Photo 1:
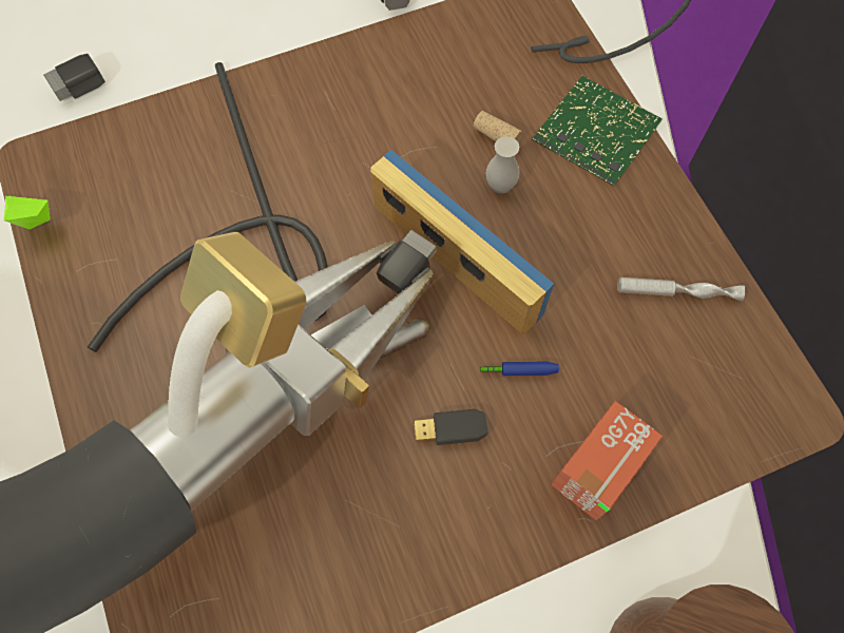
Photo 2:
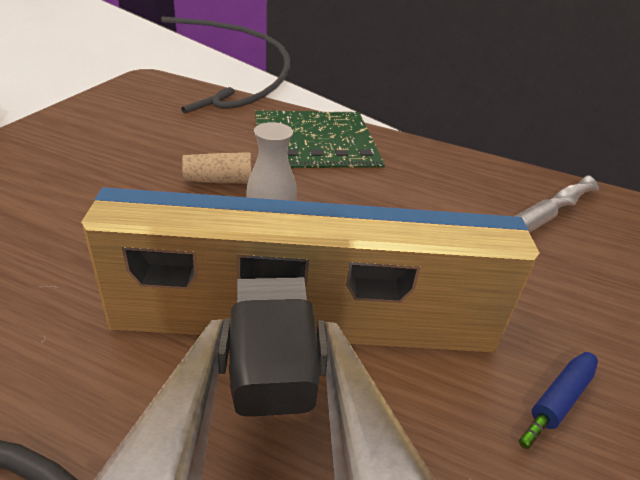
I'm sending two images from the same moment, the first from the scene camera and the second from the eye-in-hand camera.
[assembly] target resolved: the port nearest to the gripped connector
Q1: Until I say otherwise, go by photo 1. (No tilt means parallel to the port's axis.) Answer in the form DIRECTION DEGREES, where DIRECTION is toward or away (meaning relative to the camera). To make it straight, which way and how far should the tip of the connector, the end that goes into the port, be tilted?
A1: away 3

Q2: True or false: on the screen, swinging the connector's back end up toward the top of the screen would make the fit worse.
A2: False

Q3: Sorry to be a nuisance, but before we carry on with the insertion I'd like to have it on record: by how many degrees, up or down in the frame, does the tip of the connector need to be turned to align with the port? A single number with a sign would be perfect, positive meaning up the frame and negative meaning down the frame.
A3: -9°
